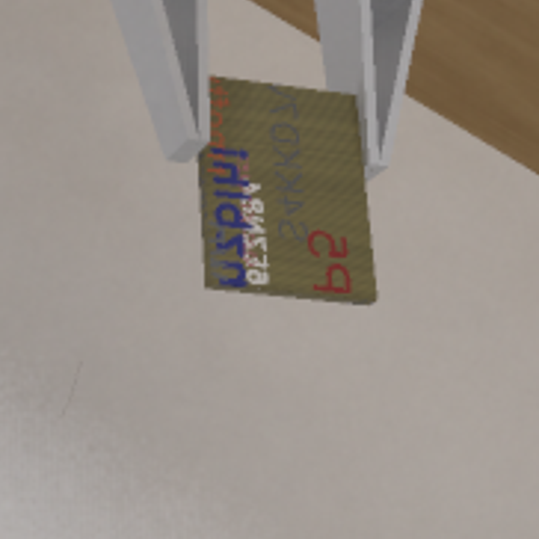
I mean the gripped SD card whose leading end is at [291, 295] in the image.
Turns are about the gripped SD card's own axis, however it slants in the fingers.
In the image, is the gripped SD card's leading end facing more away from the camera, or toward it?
toward

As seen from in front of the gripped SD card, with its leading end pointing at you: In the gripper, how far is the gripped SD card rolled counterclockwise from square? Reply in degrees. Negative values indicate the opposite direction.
+2.0

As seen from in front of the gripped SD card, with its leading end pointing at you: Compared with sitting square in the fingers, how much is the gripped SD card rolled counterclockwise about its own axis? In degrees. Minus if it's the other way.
+2.0
